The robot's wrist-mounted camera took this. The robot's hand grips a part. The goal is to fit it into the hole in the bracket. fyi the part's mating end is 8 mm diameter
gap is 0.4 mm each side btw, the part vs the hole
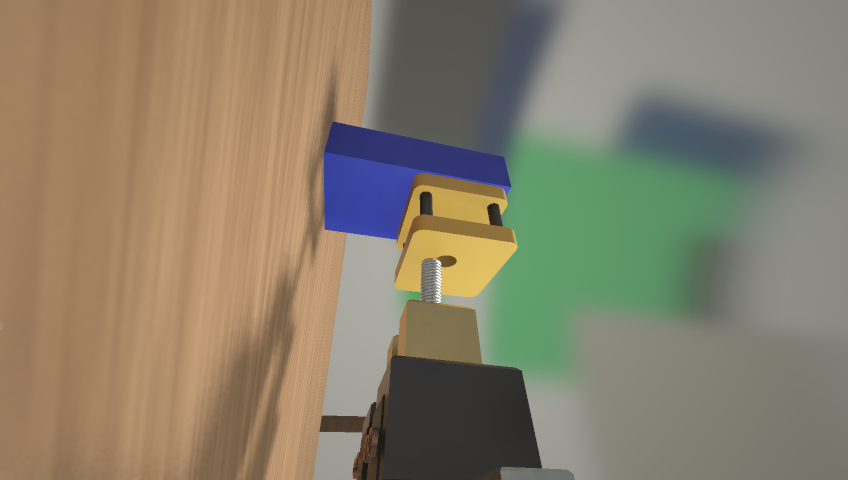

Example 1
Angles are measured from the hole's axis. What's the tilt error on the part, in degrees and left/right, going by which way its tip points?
2° right

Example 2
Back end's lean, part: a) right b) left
b

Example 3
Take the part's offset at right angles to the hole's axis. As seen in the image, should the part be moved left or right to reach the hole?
Right

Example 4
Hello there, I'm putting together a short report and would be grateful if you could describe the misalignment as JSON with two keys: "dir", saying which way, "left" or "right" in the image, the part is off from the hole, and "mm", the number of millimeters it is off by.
{"dir": "left", "mm": 5.7}
